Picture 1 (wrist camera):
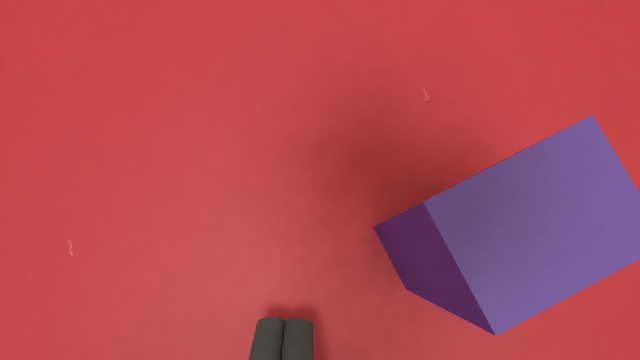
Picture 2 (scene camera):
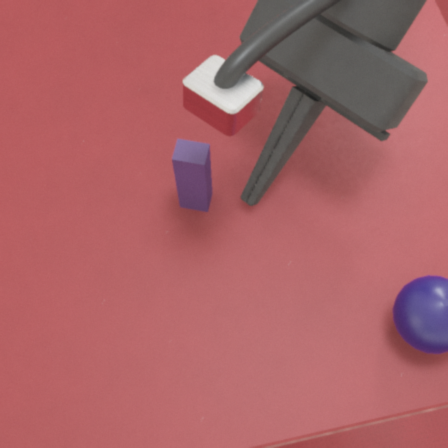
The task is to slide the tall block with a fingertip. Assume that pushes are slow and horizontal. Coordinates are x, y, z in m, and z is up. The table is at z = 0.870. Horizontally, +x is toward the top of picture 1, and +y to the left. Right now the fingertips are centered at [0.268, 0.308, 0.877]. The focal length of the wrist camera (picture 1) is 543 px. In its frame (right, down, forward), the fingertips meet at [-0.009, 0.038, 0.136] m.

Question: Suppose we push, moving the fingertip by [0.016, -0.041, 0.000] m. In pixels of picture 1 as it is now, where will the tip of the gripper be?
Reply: [446, 266]

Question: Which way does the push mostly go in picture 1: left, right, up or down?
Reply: right

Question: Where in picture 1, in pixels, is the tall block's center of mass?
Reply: [466, 232]

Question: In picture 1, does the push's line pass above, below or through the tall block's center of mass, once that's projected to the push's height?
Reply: Below it

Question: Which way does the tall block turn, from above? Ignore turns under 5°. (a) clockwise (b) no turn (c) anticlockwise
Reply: c

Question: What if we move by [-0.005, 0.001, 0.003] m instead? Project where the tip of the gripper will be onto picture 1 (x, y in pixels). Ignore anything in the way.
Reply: [282, 352]
